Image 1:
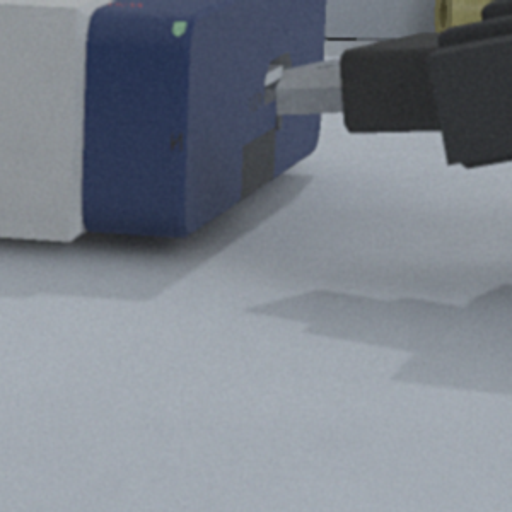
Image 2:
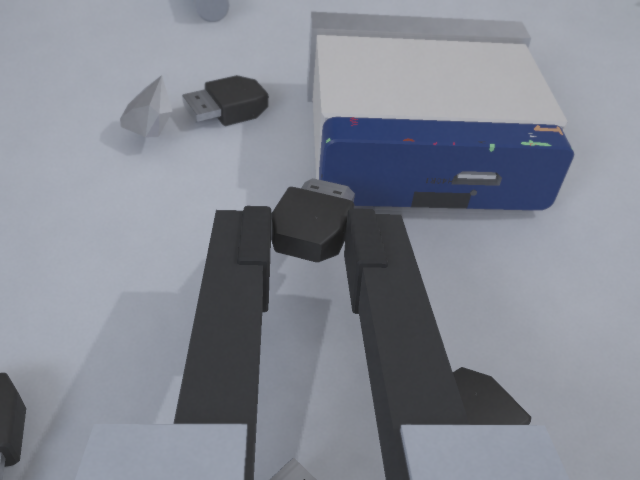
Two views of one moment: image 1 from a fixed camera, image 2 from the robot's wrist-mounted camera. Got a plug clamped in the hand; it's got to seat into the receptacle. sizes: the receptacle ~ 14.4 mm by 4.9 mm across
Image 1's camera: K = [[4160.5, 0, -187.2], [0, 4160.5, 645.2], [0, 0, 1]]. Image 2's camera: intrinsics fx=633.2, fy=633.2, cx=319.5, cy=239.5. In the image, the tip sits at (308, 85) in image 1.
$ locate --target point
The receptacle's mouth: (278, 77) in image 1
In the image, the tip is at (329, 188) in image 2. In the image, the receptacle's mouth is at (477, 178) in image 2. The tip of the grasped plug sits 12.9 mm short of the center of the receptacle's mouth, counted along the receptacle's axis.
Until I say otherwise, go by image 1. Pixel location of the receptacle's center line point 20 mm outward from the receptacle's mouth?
(447, 86)
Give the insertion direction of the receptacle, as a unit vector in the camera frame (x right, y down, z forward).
[-0.95, -0.10, 0.31]
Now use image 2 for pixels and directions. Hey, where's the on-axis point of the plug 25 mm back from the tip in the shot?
(300, 241)
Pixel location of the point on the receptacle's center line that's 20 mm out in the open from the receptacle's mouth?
(493, 225)
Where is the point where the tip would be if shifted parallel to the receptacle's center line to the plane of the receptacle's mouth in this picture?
(327, 159)
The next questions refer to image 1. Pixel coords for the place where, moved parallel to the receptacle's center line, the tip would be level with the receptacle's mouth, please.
(190, 79)
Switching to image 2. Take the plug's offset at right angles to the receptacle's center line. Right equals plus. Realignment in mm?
40.8 mm
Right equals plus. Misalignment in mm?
-40.8 mm
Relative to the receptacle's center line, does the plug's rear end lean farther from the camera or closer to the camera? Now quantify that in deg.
closer, 13°
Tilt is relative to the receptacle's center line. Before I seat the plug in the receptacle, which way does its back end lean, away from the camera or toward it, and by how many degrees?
Toward the camera, by 13 degrees.
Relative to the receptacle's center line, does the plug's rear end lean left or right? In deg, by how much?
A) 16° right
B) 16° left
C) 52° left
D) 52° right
B
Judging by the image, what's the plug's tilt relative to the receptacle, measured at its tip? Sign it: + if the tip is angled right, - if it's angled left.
16°
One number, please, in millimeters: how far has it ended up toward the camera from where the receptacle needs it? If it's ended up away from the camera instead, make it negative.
+18.7 mm
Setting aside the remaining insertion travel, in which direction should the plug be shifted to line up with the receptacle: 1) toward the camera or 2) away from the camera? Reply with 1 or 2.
2
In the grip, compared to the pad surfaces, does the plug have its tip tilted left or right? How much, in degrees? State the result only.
right, 19°
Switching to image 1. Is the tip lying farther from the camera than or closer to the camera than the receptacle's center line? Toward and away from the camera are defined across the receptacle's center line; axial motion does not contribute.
closer
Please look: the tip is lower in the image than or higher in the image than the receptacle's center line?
lower
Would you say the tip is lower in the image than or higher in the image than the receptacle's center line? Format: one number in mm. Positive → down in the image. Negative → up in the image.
0.8
